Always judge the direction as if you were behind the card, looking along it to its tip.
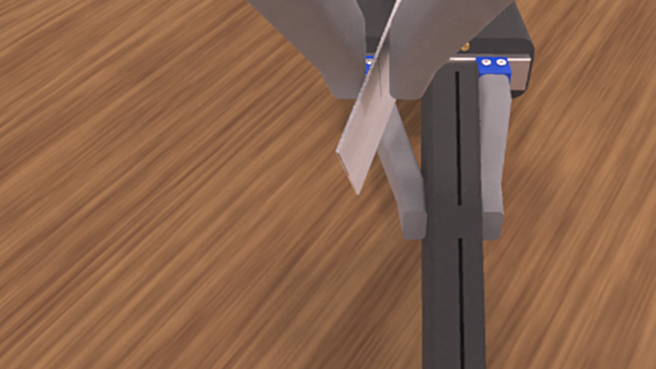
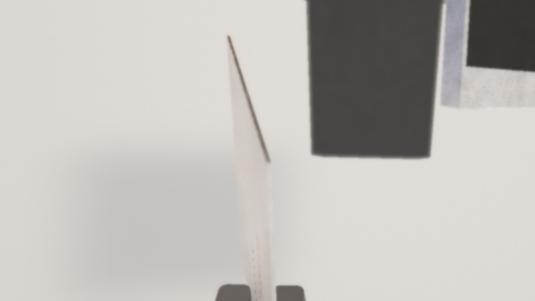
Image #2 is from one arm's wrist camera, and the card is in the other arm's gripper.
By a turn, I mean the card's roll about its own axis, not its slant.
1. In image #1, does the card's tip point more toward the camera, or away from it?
away
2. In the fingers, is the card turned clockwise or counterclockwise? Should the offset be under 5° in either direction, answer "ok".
clockwise
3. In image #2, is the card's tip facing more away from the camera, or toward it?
toward
